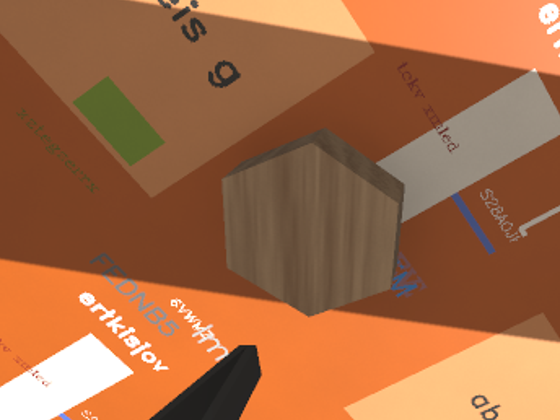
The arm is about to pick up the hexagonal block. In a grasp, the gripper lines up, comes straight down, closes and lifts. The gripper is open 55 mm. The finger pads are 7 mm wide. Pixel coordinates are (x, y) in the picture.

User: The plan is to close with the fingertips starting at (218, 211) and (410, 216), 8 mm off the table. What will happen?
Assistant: It's held firmly, and lifts cleanly.
